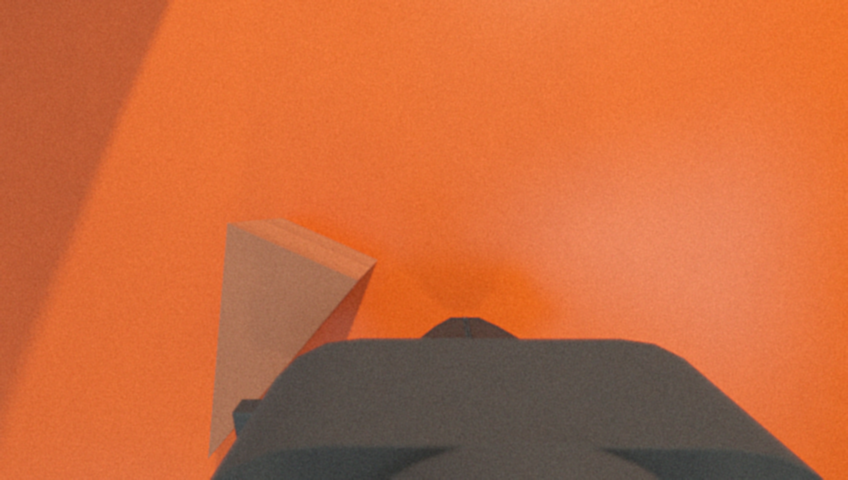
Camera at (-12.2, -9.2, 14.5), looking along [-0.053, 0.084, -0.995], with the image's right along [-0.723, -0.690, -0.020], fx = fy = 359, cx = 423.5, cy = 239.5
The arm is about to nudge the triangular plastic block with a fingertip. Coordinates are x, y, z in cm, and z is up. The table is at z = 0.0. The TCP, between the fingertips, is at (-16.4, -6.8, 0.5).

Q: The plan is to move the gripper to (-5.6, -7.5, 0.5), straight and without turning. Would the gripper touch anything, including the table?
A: Yes.
